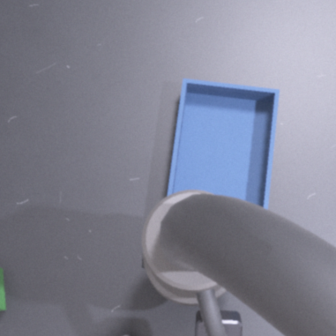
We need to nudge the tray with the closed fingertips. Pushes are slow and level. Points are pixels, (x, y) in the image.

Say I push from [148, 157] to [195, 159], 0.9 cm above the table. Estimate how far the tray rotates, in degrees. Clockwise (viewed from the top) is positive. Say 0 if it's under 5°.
0
